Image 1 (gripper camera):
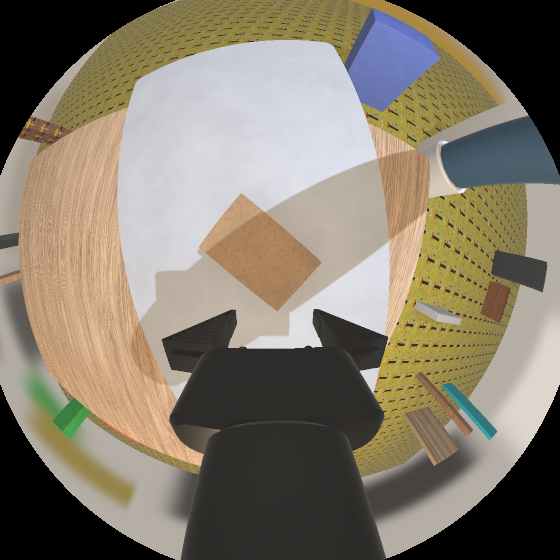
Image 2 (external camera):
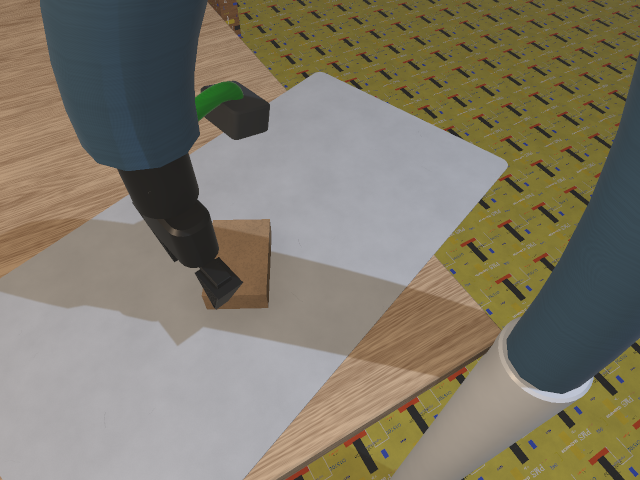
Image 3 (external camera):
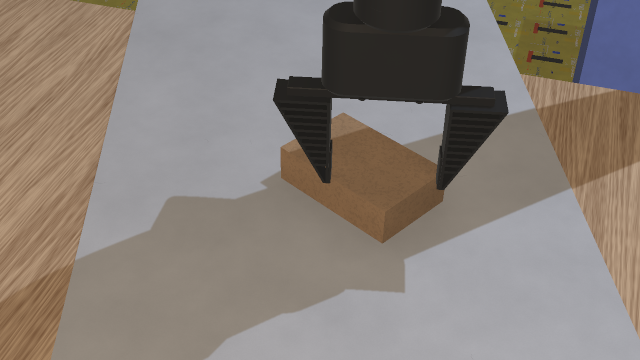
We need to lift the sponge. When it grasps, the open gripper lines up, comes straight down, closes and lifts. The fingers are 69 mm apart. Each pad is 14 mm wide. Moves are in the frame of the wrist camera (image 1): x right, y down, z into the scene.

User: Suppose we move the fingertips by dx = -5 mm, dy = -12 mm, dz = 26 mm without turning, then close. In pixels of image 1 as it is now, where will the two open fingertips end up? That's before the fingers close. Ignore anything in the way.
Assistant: [237, 300] and [304, 299]

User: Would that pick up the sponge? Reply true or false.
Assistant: false

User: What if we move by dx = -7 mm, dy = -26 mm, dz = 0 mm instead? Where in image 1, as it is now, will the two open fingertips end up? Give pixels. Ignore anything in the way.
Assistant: [228, 288] and [305, 288]

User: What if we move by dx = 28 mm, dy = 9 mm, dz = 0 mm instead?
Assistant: [267, 327] and [341, 324]

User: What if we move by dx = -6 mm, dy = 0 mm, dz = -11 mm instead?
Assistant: [227, 319] and [308, 318]

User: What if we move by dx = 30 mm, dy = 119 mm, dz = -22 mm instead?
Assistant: [270, 433] and [337, 427]

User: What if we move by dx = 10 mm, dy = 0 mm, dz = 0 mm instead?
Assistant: [246, 317] and [323, 316]

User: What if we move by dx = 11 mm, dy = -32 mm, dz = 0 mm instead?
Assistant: [247, 281] and [324, 280]
